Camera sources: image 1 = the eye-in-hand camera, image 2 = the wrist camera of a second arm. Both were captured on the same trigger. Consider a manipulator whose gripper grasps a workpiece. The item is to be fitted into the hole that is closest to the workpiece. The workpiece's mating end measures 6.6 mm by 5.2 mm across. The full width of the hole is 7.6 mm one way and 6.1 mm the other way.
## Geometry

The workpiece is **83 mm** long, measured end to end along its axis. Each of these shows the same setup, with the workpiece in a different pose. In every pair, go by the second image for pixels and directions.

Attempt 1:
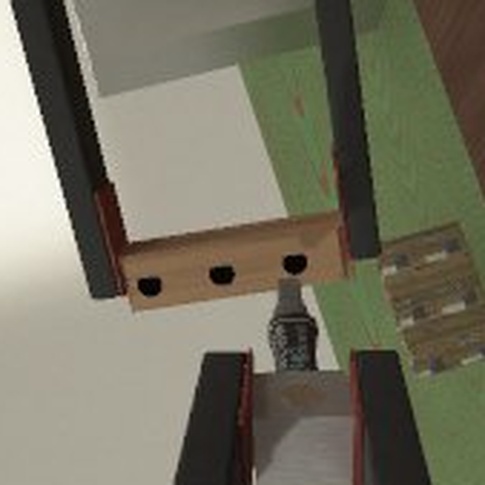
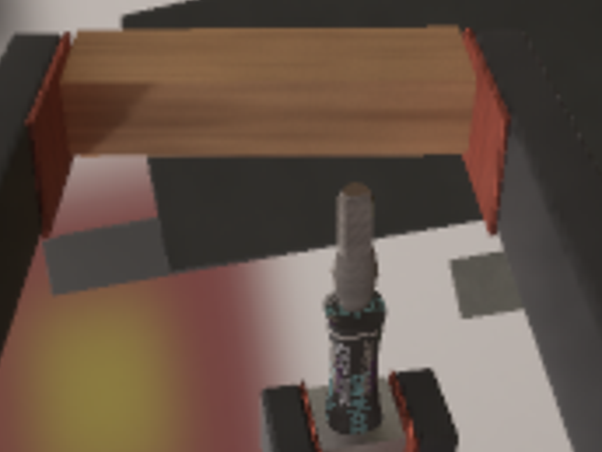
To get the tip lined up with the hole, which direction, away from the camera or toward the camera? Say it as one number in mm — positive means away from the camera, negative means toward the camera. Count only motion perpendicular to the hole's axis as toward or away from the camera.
0
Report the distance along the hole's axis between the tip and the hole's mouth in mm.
14 mm

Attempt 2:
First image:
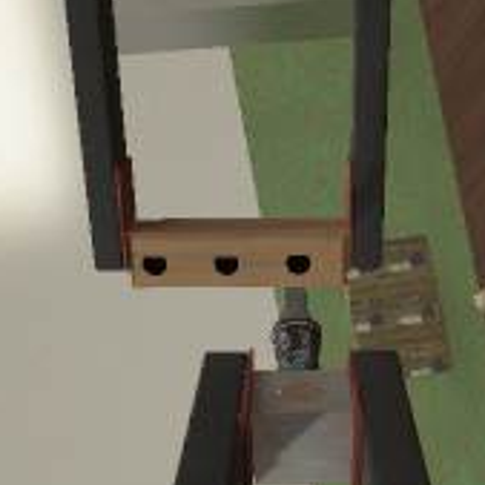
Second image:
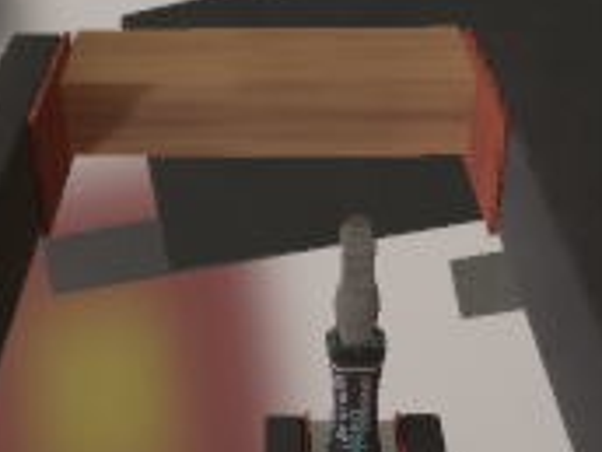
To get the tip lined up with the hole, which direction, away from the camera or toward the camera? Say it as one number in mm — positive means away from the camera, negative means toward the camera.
-1
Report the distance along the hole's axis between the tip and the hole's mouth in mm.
22 mm

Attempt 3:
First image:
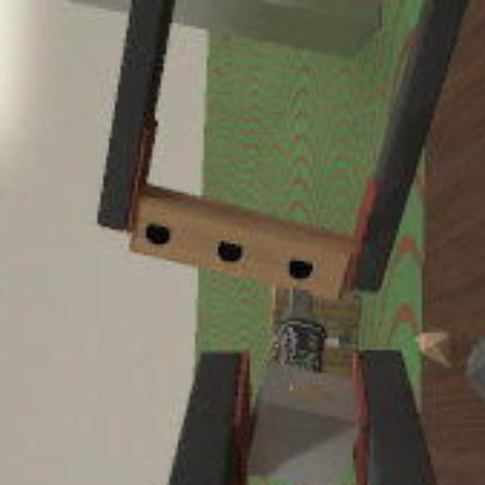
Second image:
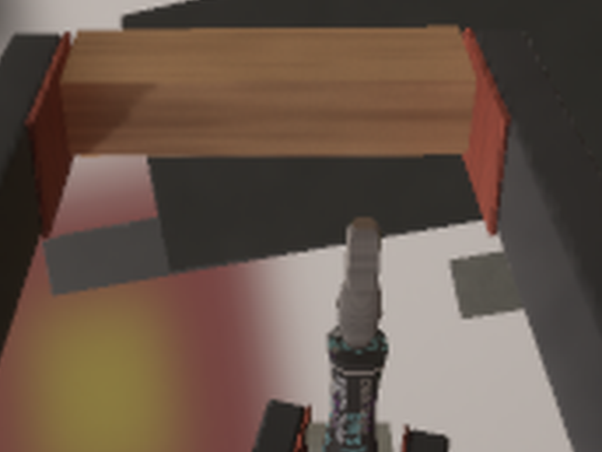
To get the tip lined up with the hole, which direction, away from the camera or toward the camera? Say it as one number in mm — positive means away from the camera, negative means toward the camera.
0
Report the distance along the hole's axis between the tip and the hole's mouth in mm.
22 mm

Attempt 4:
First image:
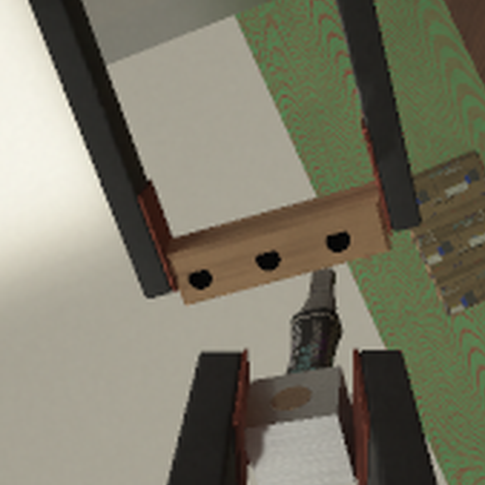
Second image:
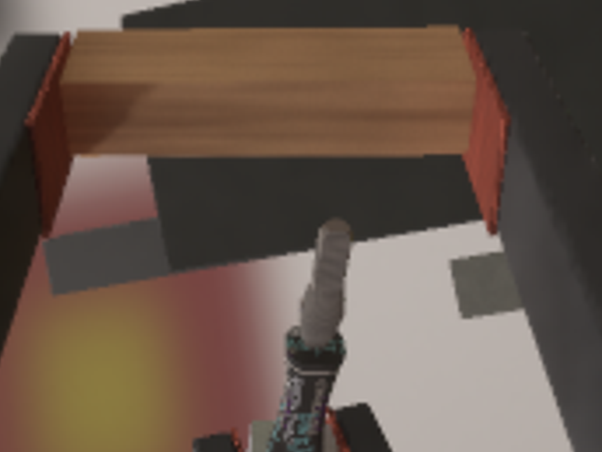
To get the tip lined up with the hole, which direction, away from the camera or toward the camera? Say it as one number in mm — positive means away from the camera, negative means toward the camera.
1
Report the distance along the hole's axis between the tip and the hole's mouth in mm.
22 mm

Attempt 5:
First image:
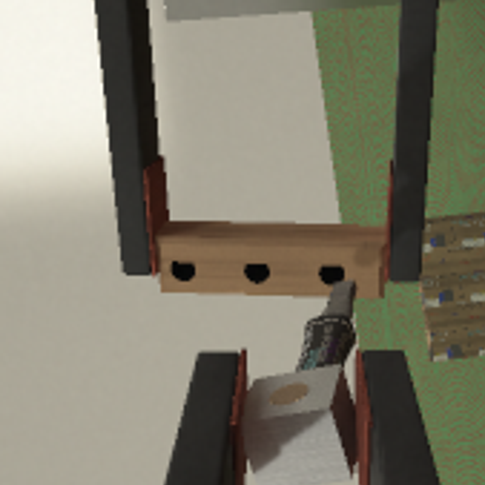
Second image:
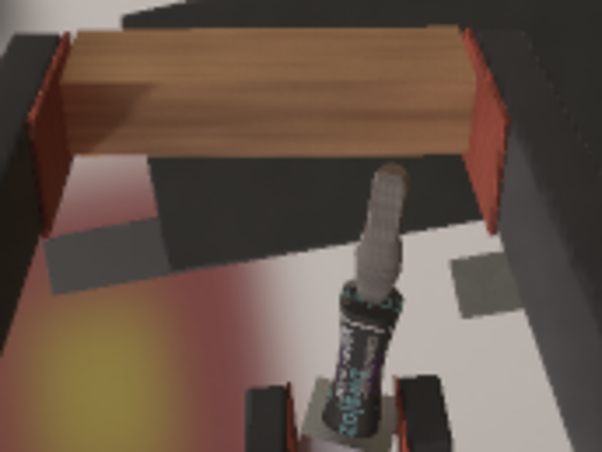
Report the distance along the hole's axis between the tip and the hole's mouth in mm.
9 mm

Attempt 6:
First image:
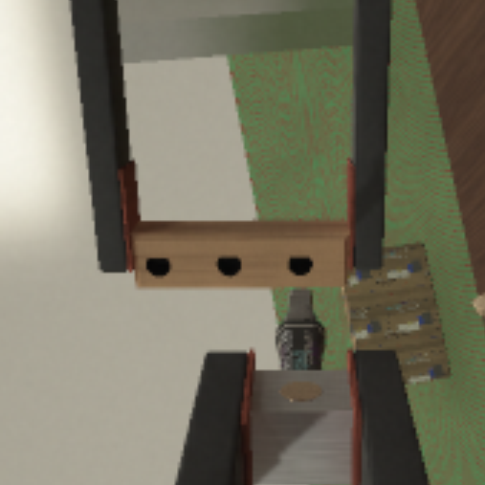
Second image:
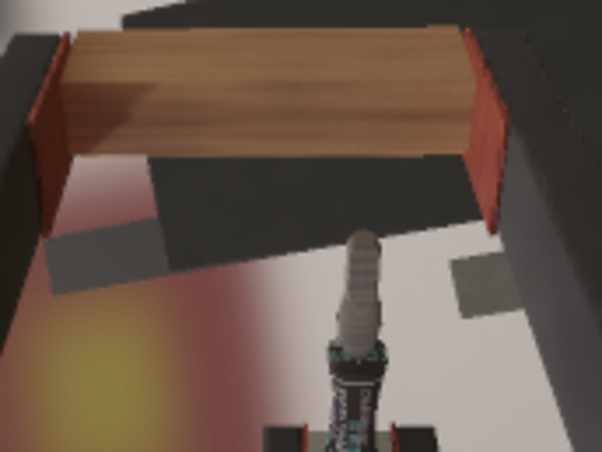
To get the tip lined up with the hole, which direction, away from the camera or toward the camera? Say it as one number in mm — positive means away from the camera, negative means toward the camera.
0
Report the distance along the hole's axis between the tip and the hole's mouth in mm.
25 mm
